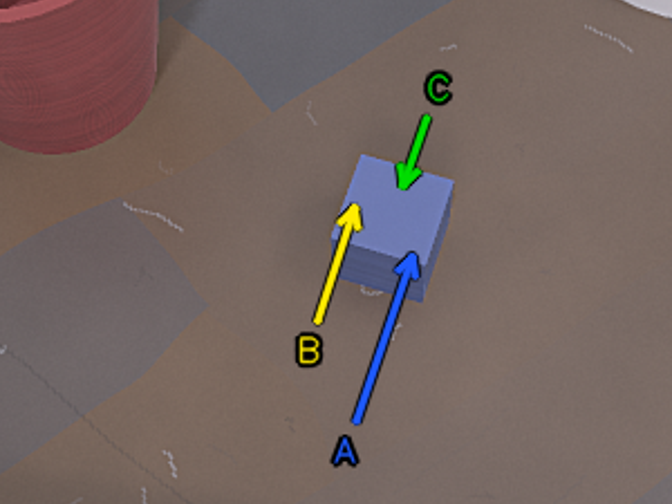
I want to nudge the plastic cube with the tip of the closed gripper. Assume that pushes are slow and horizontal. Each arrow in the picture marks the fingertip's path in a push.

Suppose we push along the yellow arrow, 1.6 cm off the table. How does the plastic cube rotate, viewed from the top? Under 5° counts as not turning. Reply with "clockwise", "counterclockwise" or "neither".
clockwise
